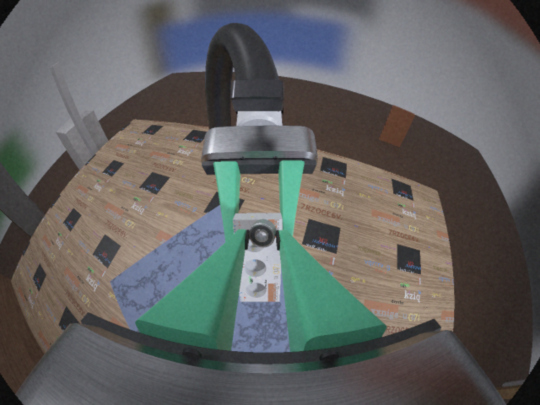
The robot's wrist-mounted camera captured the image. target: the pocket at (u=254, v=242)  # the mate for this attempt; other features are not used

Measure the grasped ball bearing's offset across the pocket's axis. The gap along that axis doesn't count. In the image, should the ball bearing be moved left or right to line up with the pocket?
Left
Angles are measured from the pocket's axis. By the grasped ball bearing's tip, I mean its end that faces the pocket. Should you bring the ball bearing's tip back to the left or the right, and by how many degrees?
The left, 11°
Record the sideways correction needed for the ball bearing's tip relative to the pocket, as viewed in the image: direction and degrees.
Left, 11°
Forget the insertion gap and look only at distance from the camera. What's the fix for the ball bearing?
Move it away from the camera.
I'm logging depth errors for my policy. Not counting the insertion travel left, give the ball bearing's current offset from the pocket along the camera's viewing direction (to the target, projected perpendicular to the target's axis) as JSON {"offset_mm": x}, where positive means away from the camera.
{"offset_mm": -15}
